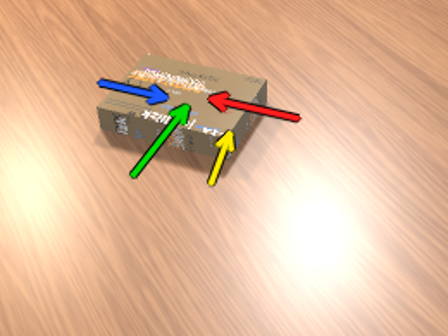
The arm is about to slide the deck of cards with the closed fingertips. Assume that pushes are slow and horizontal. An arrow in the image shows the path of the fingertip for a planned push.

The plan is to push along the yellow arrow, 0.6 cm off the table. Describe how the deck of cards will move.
It slides, and turns counterclockwise by about 20° (seen from above).
